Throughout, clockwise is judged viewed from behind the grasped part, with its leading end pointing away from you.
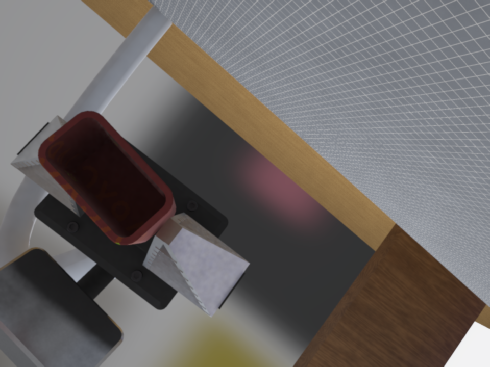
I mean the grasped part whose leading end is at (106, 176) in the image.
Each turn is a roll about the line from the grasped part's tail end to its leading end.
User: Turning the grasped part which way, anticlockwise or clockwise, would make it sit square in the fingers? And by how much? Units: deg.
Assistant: 9° clockwise

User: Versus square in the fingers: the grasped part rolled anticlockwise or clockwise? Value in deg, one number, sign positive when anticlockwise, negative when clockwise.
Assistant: 9
